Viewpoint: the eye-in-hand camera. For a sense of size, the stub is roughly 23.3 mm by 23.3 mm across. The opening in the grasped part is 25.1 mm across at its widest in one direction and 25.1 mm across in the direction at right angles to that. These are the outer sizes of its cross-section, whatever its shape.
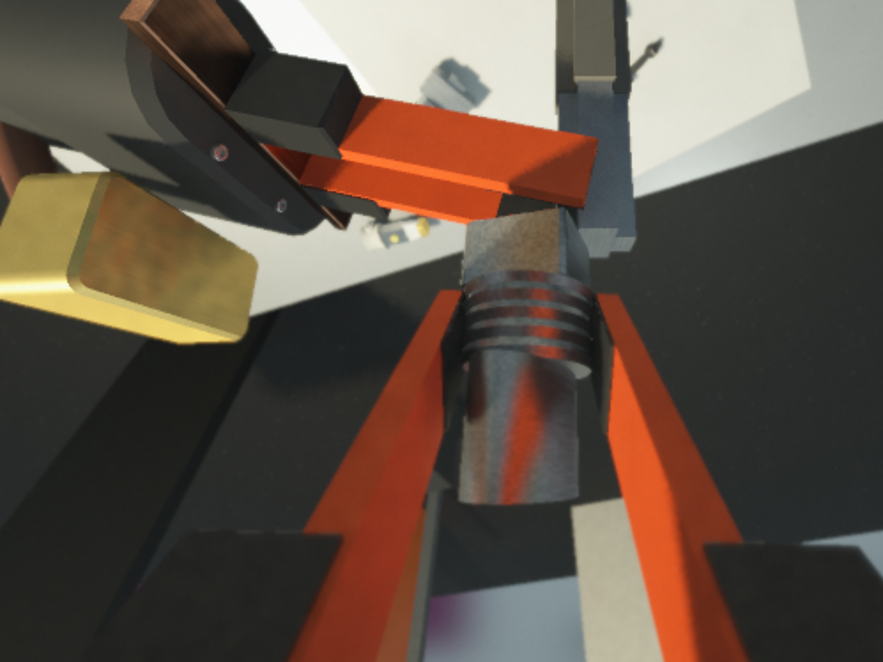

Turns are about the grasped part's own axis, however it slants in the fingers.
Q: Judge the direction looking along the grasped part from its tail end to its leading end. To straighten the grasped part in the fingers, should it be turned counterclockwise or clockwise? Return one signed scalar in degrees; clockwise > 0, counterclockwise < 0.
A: 20
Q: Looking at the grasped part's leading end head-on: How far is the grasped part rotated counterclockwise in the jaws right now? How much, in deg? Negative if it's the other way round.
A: -20
